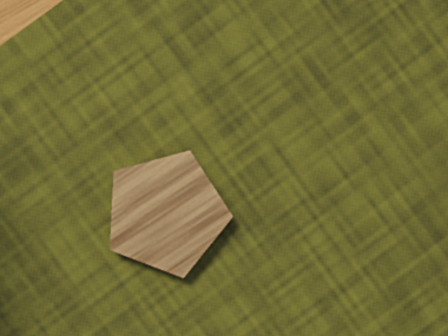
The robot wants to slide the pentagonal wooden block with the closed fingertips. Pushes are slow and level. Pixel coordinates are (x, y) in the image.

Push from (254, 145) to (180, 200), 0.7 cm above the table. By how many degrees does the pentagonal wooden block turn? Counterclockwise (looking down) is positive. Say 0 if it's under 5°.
0
